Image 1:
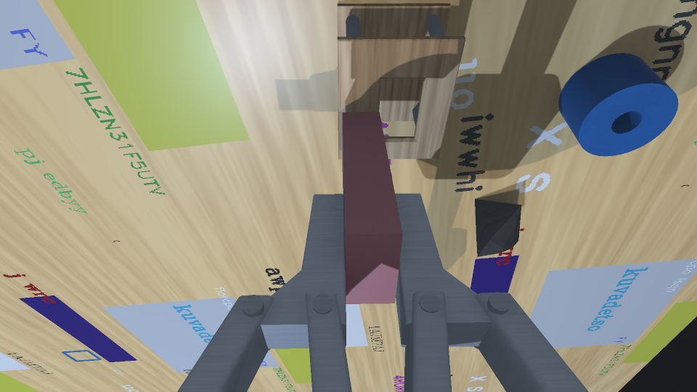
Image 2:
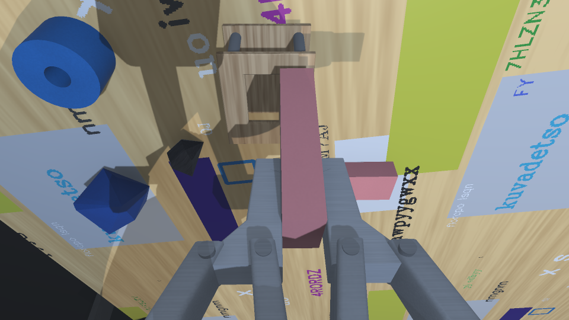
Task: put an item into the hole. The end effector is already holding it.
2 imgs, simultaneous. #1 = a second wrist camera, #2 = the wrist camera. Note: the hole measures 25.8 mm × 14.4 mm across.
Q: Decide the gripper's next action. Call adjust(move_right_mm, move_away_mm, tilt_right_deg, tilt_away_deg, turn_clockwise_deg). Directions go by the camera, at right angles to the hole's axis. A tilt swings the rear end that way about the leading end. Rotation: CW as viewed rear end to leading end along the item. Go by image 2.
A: adjust(-14.1, 9.2, 0, -10, 0)
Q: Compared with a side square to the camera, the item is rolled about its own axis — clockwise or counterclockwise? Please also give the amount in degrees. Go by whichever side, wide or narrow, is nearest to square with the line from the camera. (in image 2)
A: Clockwise, 4°
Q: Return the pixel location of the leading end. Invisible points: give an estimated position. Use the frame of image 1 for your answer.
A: (360, 142)
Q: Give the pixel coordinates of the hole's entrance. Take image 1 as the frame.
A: (399, 111)
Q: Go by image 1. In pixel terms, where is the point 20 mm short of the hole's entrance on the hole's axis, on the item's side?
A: (405, 148)
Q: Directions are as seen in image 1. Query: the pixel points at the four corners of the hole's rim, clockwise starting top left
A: (381, 80), (424, 79), (414, 140), (377, 140)
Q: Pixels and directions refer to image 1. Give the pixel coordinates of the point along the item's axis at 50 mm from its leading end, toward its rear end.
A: (368, 235)
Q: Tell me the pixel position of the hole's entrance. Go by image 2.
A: (262, 100)
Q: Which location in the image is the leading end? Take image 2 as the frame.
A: (295, 90)
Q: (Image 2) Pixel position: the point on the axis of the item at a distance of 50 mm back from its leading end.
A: (300, 198)
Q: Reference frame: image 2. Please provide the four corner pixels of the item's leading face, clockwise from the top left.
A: (279, 68), (313, 68), (308, 110), (279, 110)
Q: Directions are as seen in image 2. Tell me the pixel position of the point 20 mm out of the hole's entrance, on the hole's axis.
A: (261, 130)
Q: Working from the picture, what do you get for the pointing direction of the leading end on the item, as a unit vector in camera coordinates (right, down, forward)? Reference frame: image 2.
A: [-0.01, -0.84, 0.55]
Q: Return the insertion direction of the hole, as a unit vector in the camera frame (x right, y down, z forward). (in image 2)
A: [-0.01, -0.73, 0.69]
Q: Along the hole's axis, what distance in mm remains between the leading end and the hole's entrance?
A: 6 mm
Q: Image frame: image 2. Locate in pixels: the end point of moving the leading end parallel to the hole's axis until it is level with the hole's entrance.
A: (294, 82)
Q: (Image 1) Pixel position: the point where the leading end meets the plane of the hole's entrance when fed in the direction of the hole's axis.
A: (359, 132)
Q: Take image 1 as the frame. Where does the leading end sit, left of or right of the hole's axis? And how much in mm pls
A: Left, 15 mm
